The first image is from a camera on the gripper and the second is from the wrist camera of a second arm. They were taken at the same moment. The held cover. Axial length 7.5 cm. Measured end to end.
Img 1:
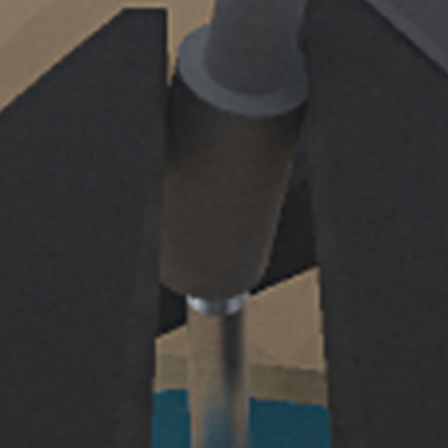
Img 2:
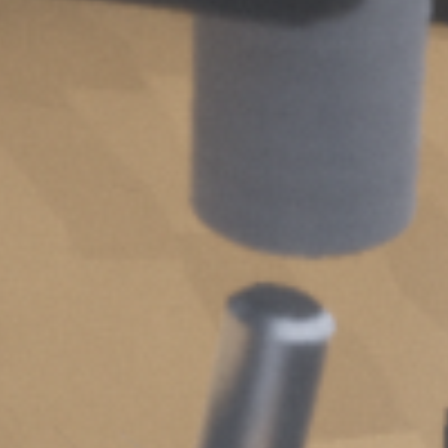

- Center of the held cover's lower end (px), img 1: (203, 247)
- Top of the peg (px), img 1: (217, 285)
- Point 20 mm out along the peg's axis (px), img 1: (213, 133)
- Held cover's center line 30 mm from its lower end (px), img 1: (255, 22)
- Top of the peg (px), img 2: (282, 301)
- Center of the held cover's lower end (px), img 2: (301, 203)
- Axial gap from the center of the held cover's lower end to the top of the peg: 6.0 mm
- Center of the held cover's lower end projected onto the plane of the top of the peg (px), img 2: (282, 290)
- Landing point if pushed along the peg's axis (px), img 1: (204, 292)
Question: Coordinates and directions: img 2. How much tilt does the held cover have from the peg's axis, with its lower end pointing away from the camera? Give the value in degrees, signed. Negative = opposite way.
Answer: 8
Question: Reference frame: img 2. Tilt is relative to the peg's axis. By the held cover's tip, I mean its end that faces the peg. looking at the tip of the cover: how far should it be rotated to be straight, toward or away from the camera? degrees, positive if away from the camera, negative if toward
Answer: -8°
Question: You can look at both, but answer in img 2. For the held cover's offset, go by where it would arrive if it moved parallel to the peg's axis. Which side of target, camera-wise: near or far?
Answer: Far.
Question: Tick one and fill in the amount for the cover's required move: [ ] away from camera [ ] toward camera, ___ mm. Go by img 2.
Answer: Toward camera, 1.6 mm
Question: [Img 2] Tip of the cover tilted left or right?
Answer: Right
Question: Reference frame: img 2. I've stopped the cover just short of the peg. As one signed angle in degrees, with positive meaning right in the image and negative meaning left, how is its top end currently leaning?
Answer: -9°
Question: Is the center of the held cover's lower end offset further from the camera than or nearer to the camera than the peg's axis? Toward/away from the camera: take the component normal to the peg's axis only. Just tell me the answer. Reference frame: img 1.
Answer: Nearer
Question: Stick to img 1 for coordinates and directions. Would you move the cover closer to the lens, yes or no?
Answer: No
